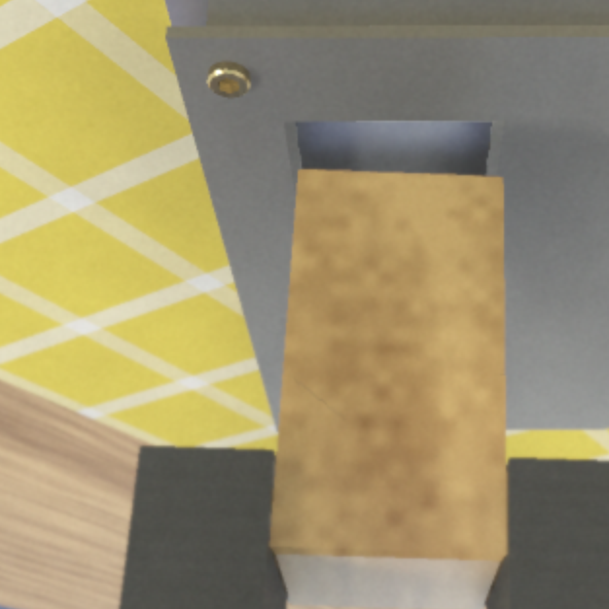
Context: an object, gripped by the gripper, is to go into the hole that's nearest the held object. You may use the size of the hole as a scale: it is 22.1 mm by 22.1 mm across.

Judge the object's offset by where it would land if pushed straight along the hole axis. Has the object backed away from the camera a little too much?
No
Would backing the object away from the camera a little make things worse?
No
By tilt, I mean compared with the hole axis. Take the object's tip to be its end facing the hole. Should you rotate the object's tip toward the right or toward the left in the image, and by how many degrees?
Toward the left, 2°
